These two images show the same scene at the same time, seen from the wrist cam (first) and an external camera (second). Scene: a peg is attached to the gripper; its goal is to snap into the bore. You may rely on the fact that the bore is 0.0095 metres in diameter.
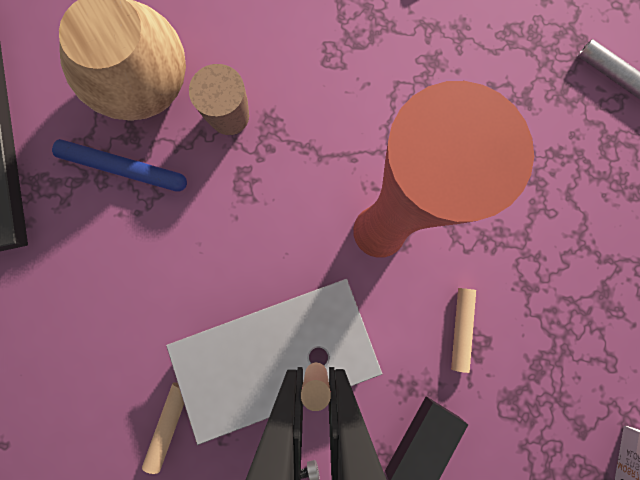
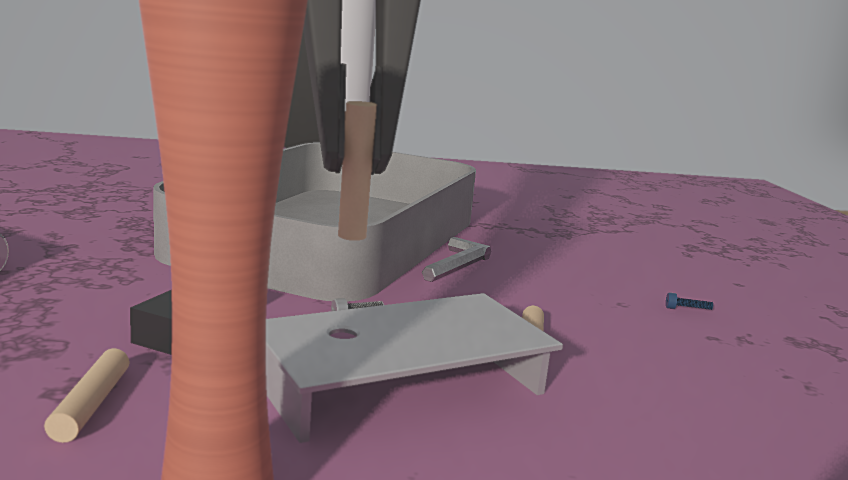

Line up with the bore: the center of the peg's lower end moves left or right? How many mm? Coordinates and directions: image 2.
0.9 mm left

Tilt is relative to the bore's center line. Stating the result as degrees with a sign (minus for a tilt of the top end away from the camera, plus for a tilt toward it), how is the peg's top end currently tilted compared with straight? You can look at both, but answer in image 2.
+2°

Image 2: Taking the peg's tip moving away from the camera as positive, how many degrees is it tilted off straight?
2°

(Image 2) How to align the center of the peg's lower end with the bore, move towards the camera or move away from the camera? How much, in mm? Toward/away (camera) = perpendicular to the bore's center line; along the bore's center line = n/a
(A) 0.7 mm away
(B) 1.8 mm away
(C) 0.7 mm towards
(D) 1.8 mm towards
D
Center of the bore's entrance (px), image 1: (318, 357)
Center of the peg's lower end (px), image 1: (316, 374)
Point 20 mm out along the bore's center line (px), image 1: (318, 364)
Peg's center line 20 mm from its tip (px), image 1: (316, 382)
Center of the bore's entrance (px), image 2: (343, 332)
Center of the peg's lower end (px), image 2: (352, 235)
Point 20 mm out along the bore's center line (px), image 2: (346, 275)
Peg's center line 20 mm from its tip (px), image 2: (356, 175)
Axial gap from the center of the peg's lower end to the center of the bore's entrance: 32.9 mm
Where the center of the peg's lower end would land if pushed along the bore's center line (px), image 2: (346, 330)
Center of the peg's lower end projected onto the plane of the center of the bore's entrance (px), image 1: (316, 361)
